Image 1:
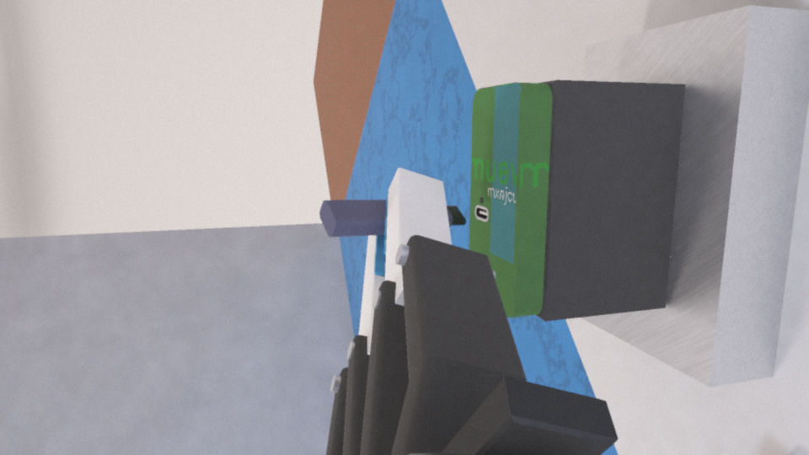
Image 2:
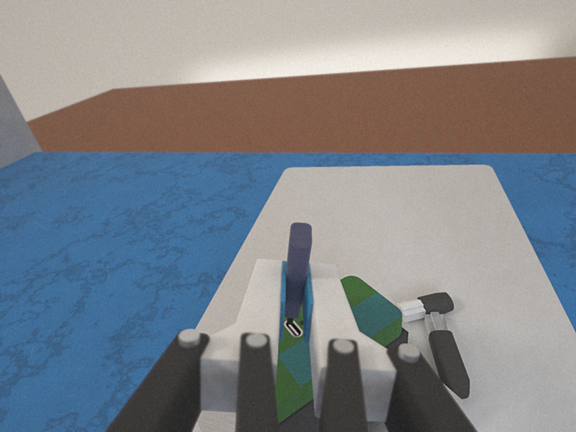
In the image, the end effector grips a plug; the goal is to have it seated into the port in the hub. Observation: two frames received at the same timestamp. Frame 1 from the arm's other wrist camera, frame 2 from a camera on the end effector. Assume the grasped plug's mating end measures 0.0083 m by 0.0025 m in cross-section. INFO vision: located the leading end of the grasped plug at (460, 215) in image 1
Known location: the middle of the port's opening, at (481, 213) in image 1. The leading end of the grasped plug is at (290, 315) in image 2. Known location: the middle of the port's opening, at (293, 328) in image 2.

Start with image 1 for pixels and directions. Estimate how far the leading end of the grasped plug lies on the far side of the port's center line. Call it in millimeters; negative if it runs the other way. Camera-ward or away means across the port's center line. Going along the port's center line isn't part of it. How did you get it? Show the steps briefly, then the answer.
Image 1: tip at (460, 215), port at (481, 213)
Image 2: tip at (290, 315), port at (293, 328)
Let g be the gap along the axis, d the offset away from image 1's camera, and s the offset downward in image 1
s ≈ 0.3 mm
In image 1 it looks 7.1 mm out along the axis: 0.91 g + 0.42 d = 7.1
In image 2 it looks -0.3 mm across the axis (right is positive): -0.56 d - 0.83 s = -0.3
Solving: g = 7.8 mm, d = 0.1 mm
Final answer: 0.1
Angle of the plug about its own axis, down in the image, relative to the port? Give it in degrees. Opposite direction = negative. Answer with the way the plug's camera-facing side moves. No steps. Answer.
35
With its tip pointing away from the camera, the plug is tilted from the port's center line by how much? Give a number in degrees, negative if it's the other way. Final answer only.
16
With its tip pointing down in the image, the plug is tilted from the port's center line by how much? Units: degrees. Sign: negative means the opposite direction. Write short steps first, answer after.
Tip at (460, 215)
30 mm back along its center line: (381, 217)
If it were straight, that would be at (371, 219)
The difference has a component of 1.7 px up in the image
At about 3.26 px/mm, that's 1.7 / 3.26 = 0.5 mm
Its tail end leans asin(0.5 / 30) = 1° that way, so its tip points down in the image
Final answer: 1
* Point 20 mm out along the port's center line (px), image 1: (425, 215)
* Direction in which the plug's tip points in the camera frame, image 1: [0.84, -0.03, 0.54]
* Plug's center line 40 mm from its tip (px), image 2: (298, 251)
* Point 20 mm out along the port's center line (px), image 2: (286, 293)
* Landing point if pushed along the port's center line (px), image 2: (292, 328)
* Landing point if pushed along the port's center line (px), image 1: (481, 214)
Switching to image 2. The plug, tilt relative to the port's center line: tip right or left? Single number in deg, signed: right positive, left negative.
-10
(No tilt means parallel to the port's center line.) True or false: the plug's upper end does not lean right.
false
